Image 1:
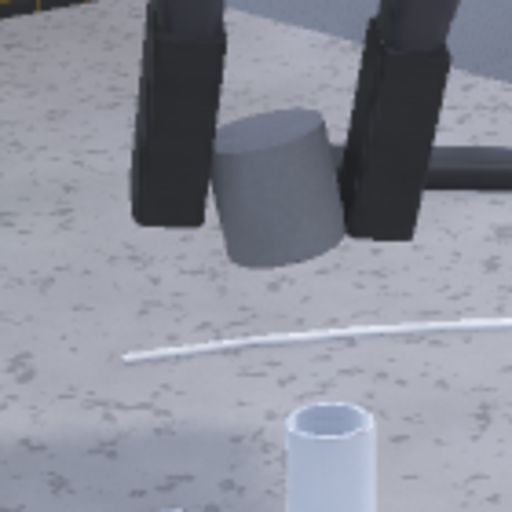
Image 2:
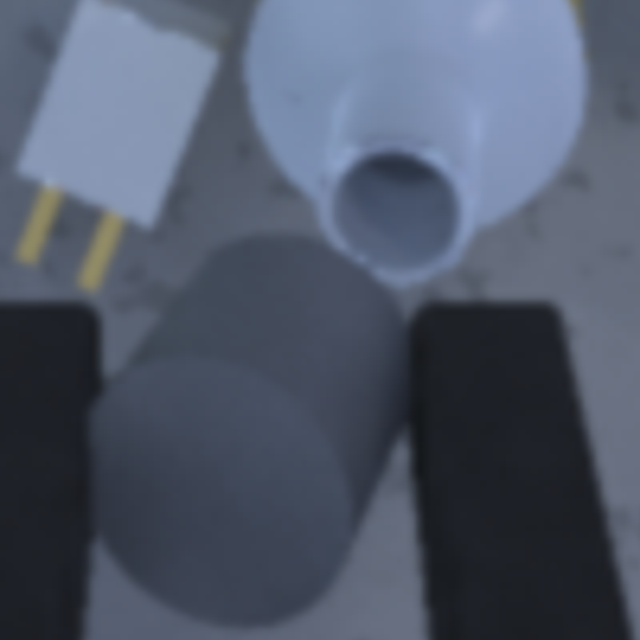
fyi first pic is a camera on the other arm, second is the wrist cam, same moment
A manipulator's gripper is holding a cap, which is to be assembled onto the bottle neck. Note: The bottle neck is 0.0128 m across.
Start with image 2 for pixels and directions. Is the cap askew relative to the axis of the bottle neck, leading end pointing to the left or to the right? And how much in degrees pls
right, 10 degrees

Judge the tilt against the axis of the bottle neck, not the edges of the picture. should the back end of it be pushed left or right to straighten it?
right

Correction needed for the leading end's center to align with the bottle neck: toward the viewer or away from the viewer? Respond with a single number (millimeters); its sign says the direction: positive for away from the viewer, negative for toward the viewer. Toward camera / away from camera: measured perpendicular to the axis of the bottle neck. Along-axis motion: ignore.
2

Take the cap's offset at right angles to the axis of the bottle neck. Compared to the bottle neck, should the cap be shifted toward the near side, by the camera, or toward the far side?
Toward the far side, 2 mm.

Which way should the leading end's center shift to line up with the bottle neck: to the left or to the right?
right

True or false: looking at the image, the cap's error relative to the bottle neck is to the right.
False
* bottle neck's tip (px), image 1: [329, 420]
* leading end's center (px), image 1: [287, 244]
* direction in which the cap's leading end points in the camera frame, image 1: [0.21, 0.85, 0.48]
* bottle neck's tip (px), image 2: [395, 211]
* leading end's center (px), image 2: [295, 350]
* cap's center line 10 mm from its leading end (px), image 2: [247, 432]
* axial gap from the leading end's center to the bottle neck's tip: 26 mm
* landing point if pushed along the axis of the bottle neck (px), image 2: [333, 176]
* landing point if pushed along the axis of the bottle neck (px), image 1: [292, 415]
